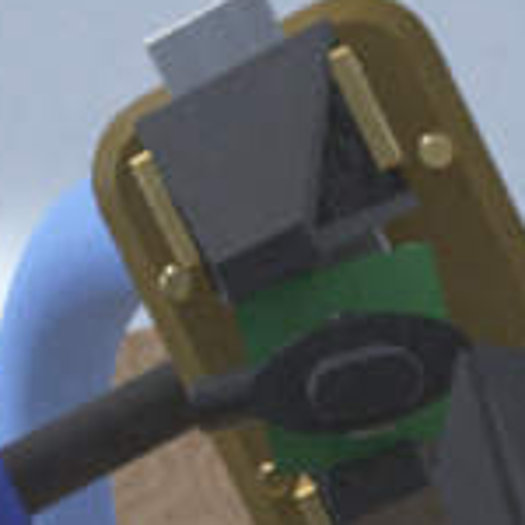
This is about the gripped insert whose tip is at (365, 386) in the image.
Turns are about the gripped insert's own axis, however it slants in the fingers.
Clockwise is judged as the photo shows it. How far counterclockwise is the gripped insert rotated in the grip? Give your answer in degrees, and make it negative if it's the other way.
-12
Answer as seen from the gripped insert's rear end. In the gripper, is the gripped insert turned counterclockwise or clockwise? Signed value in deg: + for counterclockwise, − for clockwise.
12
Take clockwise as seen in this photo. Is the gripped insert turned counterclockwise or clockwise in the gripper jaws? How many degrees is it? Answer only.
clockwise, 12 degrees
